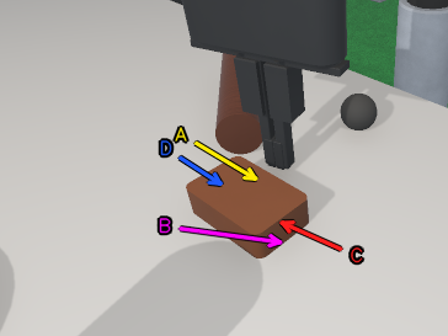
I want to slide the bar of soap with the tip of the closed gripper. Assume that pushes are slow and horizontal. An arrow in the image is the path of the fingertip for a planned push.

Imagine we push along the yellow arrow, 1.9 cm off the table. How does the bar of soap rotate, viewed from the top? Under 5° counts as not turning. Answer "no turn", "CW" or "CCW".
CW
